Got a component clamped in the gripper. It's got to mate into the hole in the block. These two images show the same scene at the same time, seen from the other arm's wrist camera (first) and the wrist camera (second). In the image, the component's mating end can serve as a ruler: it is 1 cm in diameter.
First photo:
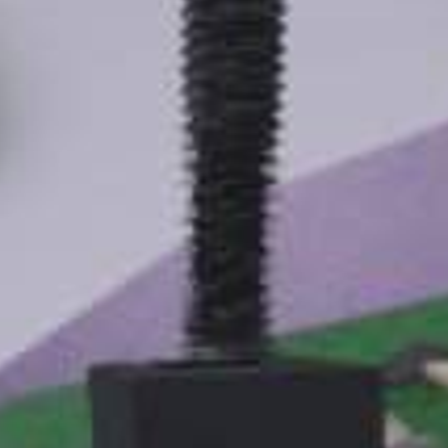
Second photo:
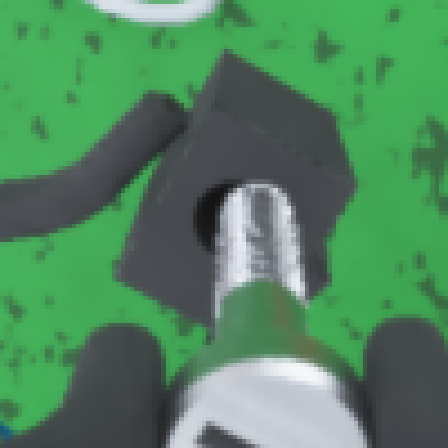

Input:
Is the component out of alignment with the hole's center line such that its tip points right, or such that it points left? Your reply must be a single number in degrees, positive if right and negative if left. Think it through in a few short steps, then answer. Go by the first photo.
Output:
Tip at (226, 351)
30 mm back along its center line: (234, 11)
If it were straight, that would be at (210, 14)
The difference has a component of 23.6 px right
At about 11.11 px/mm, that's 23.6 / 11.11 = 2.1 mm
Its back end leans asin(2.1 / 30) = 4° that way, so its tip points left
=> -4

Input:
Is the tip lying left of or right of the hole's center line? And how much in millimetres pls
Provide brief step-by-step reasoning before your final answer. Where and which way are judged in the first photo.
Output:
Tip at (226, 351), hole at (208, 364)
Gap along the axis ≈ 1.0 mm
Pushed straight in, it lands at (226, 361)
Its miss has a component of 18.7 px right
Scale that way ≈ 10.42 px/mm
Offset = 18.7 / 10.42 = 1.8 mm
=> right, 1.8 mm

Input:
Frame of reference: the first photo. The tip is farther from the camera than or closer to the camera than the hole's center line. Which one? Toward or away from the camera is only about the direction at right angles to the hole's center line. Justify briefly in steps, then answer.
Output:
The first photo: tip at (226, 351), hole at (208, 364)
The second photo: tip at (257, 218), hole at (233, 220)
Let g be the gap along the axis, d the offset away from the first photo's camera, and s the offset to the right in the first photo
s ≈ 1.8 mm
In the first photo it looks 1.1 mm out along the axis: 1.0 g + 0.05 d = 1.1
In the second photo it looks -0.6 mm out along the axis: 0.26 g - 0.74 d + 0.62 s = -0.6
Solving: g = 1.0 mm, d = 2.7 mm
=> farther
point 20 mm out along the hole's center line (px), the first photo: (196, 139)
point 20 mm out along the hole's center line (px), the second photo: (230, 265)
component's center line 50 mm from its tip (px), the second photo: (265, 404)
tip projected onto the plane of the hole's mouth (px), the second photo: (257, 216)
